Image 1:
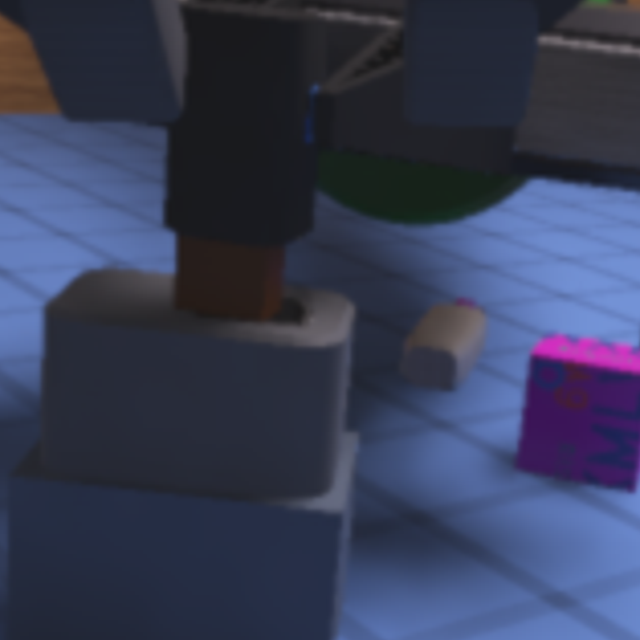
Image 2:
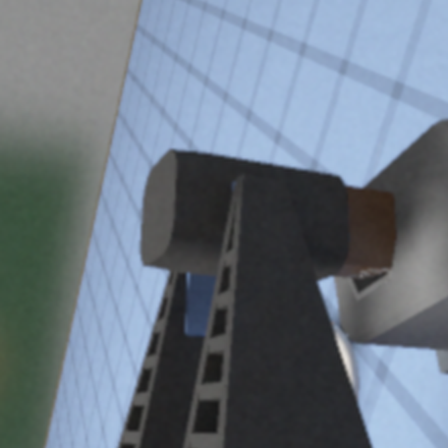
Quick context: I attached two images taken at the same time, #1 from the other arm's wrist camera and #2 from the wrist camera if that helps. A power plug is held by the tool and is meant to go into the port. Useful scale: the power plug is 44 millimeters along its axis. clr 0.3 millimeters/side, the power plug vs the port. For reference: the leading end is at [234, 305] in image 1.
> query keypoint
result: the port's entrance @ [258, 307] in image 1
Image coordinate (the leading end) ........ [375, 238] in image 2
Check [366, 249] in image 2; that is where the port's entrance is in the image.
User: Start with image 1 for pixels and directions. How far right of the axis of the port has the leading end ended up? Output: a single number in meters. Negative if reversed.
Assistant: -0.0036
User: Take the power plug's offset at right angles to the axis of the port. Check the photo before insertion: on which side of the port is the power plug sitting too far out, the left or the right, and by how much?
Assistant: The left, 3.6 mm
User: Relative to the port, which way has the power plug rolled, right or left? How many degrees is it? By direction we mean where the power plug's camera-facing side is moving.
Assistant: Left, 11.5°
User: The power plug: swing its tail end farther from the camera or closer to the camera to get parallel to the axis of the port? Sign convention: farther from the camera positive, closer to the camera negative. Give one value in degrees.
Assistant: 0.0
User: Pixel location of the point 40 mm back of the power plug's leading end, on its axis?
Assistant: [251, 35]
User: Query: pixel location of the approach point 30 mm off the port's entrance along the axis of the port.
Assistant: [271, 109]
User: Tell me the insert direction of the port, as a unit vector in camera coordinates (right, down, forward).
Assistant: [-0.10, 0.94, 0.32]
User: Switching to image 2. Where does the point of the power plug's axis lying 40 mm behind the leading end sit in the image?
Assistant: [177, 211]
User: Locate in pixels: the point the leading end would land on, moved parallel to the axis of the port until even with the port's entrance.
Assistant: [376, 238]
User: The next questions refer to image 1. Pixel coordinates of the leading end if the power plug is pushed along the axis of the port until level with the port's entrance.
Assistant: [234, 306]
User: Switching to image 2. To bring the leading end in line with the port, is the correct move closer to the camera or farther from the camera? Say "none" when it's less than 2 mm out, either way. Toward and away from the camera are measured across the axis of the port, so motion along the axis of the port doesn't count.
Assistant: Farther
